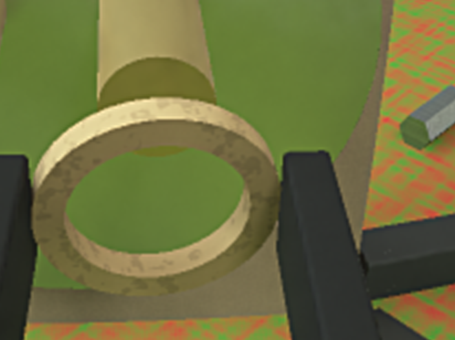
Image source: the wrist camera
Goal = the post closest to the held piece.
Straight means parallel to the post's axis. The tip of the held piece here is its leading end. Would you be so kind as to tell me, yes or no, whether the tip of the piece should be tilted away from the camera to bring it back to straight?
Yes
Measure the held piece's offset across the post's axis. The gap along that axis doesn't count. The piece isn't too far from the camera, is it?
No, it isn't.
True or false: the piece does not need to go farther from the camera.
False
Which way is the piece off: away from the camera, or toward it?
toward
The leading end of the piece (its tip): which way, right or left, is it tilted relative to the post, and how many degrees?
Left, 4.0°
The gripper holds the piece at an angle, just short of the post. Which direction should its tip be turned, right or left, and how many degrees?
Right, 4.0 degrees
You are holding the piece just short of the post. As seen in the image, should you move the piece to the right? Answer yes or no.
Yes
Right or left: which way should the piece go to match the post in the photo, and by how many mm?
Right, 2 mm
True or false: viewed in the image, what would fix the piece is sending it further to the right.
True
